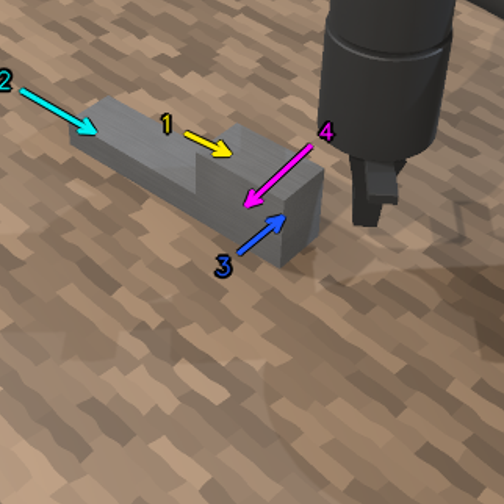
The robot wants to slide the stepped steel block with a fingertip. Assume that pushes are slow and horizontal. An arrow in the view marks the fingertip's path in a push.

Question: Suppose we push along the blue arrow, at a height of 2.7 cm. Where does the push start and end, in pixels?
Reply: From (239, 252) to (282, 217)

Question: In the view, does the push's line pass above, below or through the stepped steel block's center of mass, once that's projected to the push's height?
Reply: Below it

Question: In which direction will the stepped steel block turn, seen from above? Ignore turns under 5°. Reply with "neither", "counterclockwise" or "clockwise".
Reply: counterclockwise
